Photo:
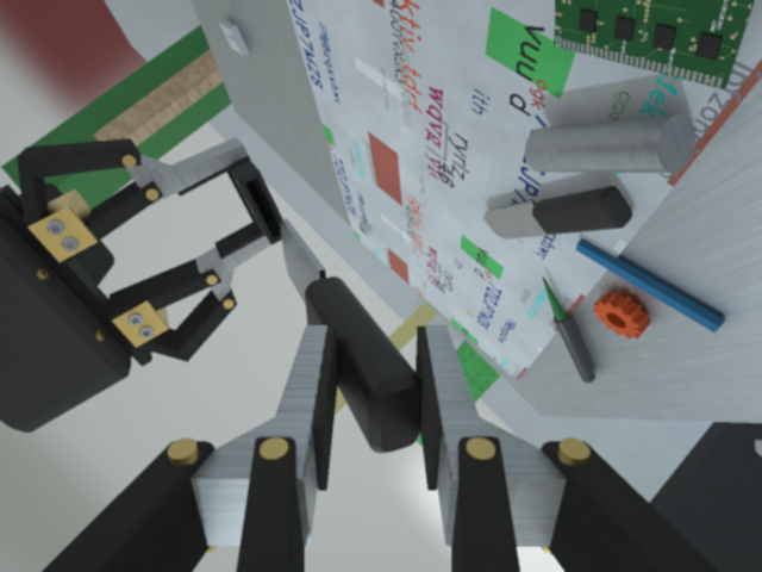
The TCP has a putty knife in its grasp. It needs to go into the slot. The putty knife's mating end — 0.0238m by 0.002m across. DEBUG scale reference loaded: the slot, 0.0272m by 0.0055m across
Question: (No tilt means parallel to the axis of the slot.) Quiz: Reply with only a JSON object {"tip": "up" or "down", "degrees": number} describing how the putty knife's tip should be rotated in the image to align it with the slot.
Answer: {"tip": "up", "degrees": 2}
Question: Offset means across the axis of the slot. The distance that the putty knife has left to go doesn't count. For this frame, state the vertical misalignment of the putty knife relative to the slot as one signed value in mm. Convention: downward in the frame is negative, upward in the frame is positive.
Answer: -11 mm
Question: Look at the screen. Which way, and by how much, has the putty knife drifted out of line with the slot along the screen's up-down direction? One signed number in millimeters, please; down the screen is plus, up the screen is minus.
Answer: +11 mm
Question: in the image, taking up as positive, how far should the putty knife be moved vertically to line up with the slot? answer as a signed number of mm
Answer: +11 mm
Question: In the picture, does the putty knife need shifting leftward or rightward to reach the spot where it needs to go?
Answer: It needs shifting leftward.
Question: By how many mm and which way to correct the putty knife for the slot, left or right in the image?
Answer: 4 mm left
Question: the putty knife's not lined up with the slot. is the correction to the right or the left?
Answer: to the left
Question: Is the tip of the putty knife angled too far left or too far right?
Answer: Too far right
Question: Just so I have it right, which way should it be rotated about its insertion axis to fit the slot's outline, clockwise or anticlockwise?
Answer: Anticlockwise
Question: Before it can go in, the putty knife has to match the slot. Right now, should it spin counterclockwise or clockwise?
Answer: counterclockwise
